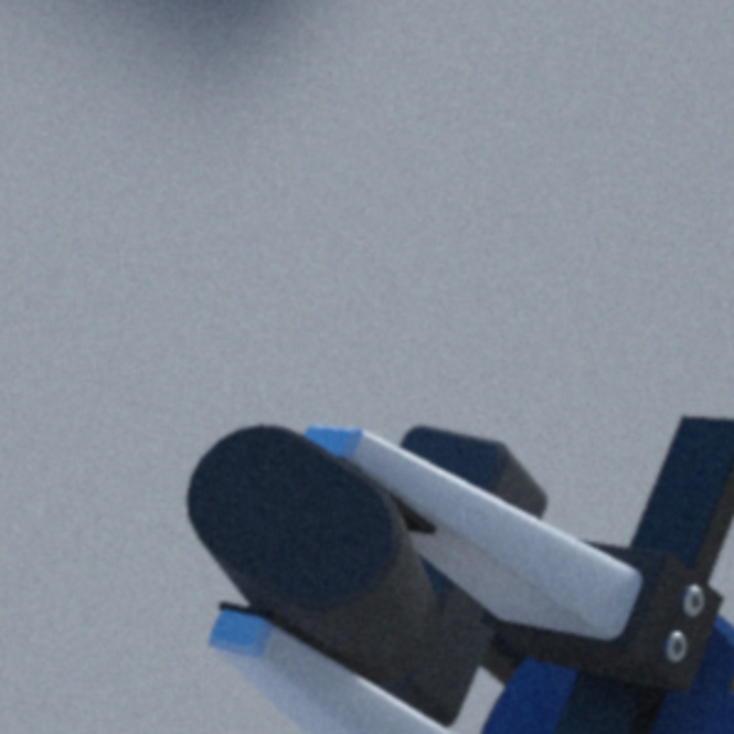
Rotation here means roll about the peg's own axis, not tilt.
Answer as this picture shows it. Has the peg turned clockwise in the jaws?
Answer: Yes

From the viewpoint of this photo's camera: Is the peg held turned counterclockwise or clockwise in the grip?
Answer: Clockwise

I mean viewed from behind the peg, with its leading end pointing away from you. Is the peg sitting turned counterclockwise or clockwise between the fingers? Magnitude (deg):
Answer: Counterclockwise, 12°
